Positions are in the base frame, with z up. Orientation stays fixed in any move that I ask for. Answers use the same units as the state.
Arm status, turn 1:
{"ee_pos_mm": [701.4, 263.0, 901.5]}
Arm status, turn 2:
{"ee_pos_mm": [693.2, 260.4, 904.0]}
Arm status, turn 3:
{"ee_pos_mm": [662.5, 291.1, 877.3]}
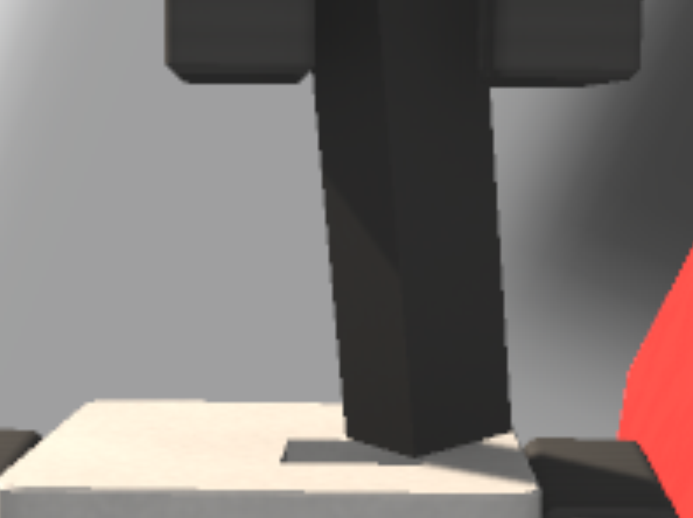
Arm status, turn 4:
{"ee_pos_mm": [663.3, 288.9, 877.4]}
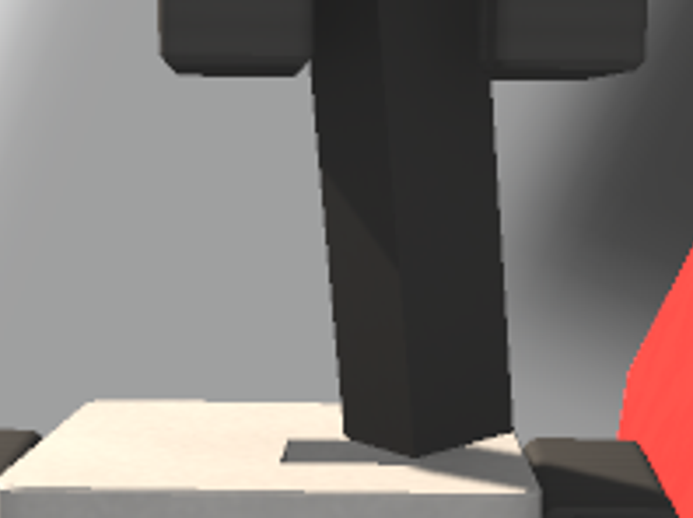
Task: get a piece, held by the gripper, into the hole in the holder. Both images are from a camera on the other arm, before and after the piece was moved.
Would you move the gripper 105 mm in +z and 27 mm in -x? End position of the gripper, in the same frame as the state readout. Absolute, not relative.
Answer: [636.3, 288.9, 982.4]

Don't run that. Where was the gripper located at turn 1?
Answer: [701.4, 263.0, 901.5]

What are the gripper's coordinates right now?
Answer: [663.3, 288.9, 877.4]
